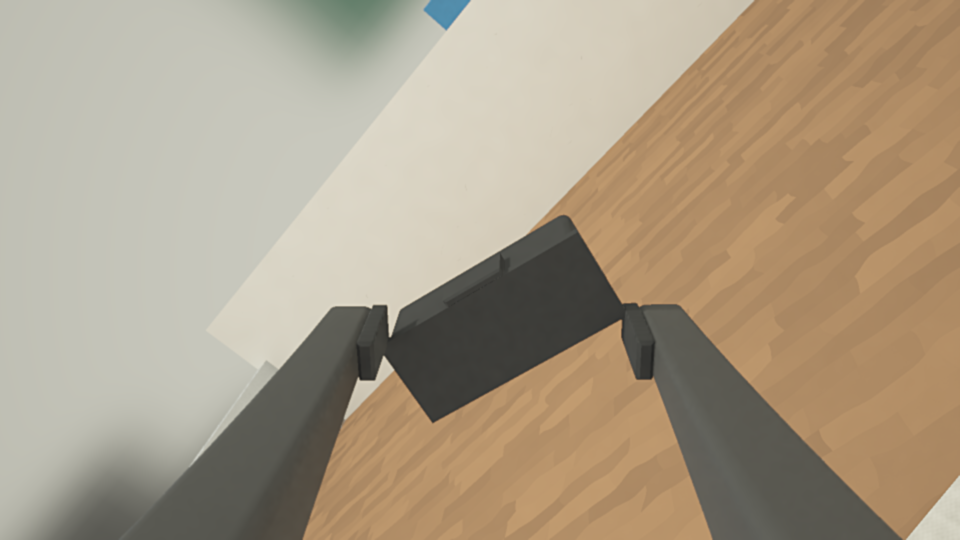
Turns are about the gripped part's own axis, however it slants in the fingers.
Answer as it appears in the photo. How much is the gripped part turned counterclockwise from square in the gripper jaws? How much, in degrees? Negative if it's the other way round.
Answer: 31.1

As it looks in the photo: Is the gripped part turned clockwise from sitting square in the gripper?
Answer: No
